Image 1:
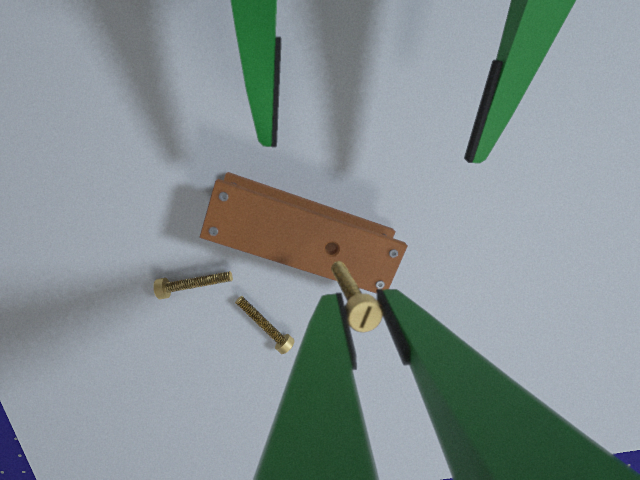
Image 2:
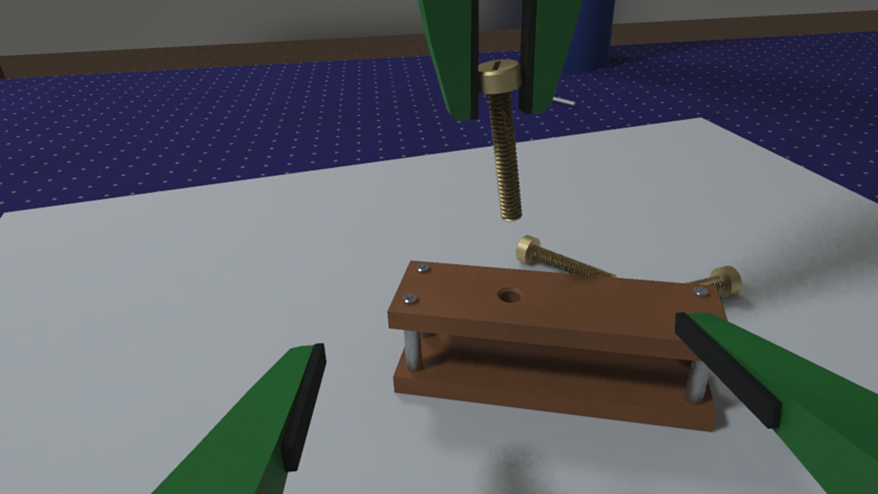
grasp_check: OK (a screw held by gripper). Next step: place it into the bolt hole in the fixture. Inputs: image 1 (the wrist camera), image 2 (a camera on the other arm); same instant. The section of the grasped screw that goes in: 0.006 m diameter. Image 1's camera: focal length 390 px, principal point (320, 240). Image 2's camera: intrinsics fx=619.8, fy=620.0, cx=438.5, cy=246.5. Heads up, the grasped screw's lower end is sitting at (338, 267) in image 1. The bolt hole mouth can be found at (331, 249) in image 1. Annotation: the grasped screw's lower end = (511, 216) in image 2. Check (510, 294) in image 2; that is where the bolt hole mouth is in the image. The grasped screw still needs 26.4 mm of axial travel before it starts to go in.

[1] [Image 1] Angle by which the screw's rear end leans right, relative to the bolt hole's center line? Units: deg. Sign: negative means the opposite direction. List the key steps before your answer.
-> Leading end at (338, 267)
30 mm back along its center line: (356, 300)
If it were straight, that would be at (346, 299)
The difference has a component of 9.8 px right
At about 2.99 px/mm, that's 9.8 / 2.99 = 3.3 mm
Its rear end leans asin(3.3 / 30) = 6° that way, so its leading end points left
So: 6

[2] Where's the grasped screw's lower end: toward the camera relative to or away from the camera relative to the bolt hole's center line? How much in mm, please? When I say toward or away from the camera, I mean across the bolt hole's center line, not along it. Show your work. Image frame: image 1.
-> Image 1: leading end at (338, 267), bolt hole at (331, 249)
Image 2: leading end at (511, 216), bolt hole at (510, 294)
Let g be the gap along the axis, d the offset away from image 1's camera, and s the offset to the right in image 1
s ≈ 0.8 mm
In image 1 it looks 7.9 mm out along the axis: 0.32 g + 0.95 d - 0.01 s = 7.9
In image 2 it looks 21.2 mm out along the axis: 0.82 g + 0.5 d - 0.28 s = 21.2
Solving: g = 26.5 mm, d = -0.6 mm
So: toward, 0.6 mm

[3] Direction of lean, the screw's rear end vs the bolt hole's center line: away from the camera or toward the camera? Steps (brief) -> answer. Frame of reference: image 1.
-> If it were straight, the screw would be seen about 22° from end-on
It's seen about 25° from end-on
Its rear end leans 25 - 22 = 3° away from the camera, so its leading end points toward the camera
So: away
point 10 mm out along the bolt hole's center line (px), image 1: (333, 256)
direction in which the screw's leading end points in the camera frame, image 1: [-0.16, -0.30, 0.94]
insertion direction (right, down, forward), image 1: [-0.05, -0.29, 0.96]
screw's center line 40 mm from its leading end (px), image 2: (497, 70)
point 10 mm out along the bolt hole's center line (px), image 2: (511, 266)
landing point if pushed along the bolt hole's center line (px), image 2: (508, 296)
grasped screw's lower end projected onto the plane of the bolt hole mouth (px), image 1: (332, 247)

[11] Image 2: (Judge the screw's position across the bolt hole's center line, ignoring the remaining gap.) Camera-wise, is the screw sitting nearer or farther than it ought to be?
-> nearer

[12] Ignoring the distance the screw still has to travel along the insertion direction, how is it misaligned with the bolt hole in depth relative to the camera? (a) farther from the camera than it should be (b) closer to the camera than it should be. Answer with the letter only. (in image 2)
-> b
